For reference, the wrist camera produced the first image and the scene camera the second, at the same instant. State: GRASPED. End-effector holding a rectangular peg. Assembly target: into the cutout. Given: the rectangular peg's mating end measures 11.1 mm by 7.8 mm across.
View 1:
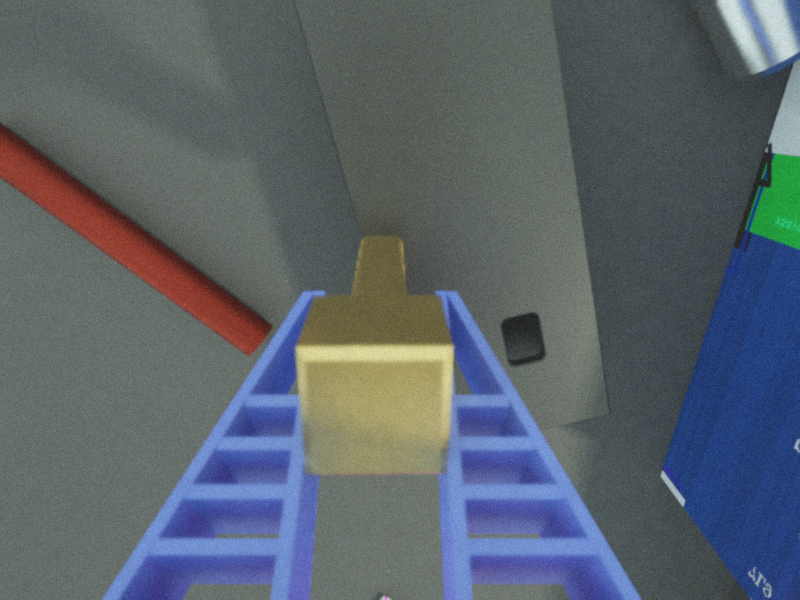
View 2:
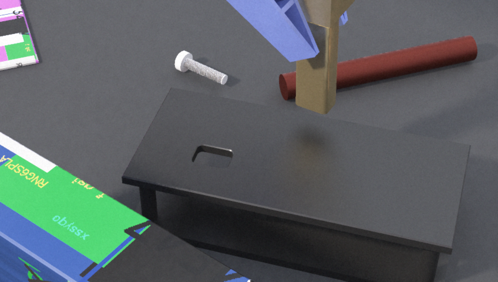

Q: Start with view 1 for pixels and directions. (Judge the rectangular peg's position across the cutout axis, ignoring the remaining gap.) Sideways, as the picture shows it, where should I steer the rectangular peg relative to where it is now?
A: Further right
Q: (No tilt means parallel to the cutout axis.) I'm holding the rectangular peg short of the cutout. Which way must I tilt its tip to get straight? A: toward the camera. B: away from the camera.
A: B
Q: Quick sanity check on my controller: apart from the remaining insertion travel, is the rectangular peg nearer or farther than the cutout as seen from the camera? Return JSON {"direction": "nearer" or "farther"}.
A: {"direction": "nearer"}
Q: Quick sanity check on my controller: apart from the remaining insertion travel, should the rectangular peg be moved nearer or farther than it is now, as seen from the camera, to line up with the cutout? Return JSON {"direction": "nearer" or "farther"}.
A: {"direction": "farther"}
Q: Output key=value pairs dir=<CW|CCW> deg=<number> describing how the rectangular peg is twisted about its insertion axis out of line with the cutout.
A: dir=CW deg=14
